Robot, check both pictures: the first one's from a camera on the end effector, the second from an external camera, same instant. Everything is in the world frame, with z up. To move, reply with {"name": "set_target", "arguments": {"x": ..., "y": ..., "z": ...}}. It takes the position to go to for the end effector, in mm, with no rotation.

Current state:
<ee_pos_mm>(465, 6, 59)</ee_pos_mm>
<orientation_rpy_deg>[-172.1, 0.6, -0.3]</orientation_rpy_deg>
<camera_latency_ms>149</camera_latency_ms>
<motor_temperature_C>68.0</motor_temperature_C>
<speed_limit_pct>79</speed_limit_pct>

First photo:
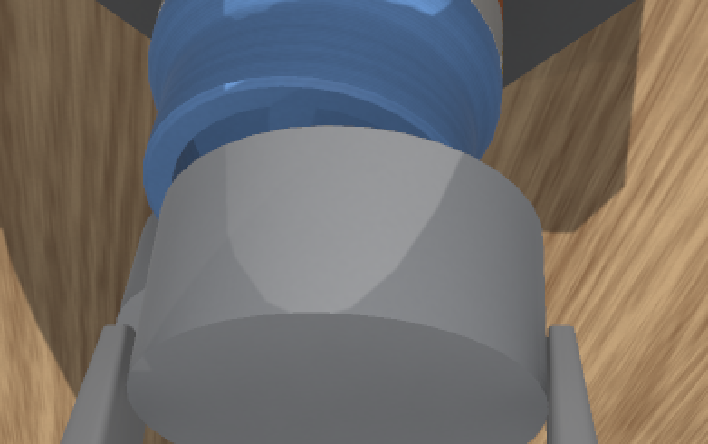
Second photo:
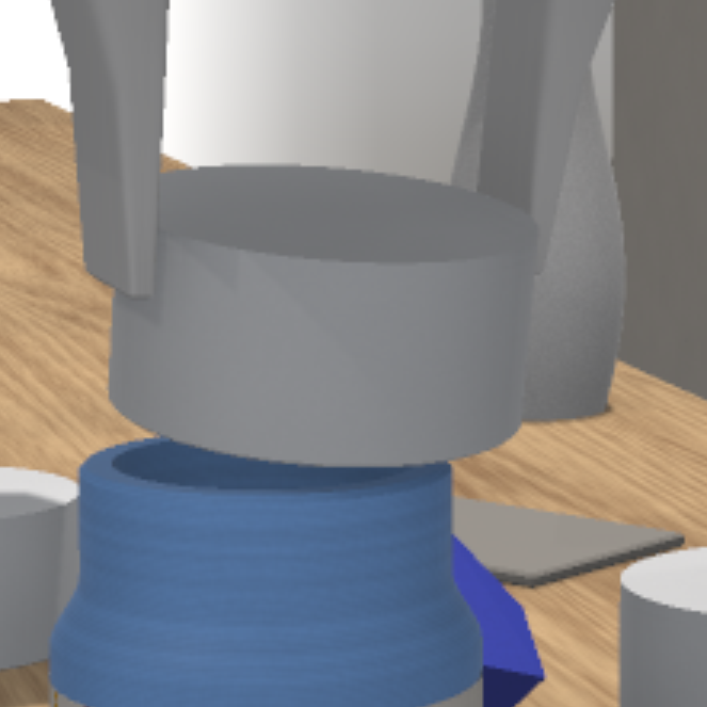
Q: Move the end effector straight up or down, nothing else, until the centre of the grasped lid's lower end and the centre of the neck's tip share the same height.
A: {"name": "set_target", "arguments": {"x": 465, "y": 6, "z": 53}}
